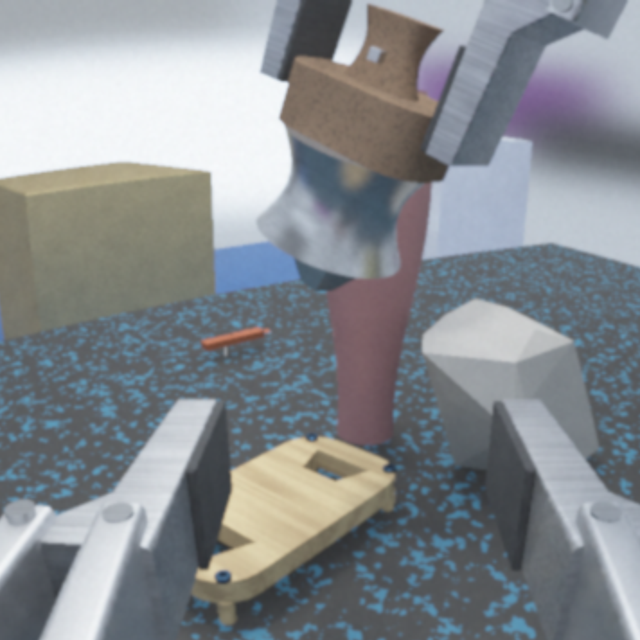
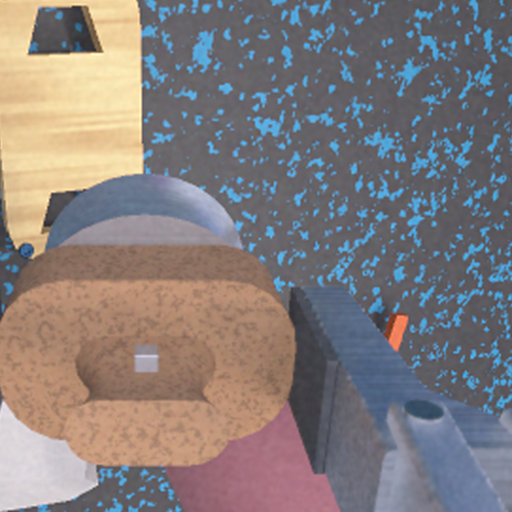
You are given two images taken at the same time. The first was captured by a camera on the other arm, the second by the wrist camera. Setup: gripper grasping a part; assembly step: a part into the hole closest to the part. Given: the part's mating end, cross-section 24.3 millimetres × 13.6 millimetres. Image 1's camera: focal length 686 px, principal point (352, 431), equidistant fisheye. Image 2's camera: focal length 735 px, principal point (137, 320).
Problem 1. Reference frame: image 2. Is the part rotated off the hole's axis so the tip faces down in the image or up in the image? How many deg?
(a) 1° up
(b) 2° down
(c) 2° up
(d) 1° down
c
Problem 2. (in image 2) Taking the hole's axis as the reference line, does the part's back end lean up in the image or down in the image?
Down
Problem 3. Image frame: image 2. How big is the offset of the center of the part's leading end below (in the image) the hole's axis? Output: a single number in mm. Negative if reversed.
-9.3
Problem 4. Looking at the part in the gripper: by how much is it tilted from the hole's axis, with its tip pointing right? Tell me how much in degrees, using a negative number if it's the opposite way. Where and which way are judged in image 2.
20
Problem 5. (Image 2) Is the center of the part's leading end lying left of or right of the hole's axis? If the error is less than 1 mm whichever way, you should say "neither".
neither
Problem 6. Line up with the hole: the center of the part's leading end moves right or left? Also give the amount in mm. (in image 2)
Right, 0.3 mm
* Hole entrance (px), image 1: (330, 466)
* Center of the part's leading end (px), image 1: (314, 284)
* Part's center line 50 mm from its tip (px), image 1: (363, 135)
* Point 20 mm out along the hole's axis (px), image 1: (331, 417)
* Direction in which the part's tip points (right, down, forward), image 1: [-0.30, 0.74, 0.60]
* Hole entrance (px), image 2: (74, 210)
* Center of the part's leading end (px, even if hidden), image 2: (143, 242)
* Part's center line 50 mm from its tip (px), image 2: (144, 327)
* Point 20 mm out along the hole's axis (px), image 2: (90, 226)
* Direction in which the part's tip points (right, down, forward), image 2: [0.00, -0.42, 0.91]
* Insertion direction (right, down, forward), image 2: [-0.33, -0.38, 0.86]
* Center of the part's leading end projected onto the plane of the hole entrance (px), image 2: (72, 183)
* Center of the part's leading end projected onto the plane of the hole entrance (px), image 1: (314, 476)
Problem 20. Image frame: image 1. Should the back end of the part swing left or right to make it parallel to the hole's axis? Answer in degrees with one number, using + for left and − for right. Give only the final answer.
16
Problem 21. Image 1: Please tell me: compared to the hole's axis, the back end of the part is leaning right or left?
Right
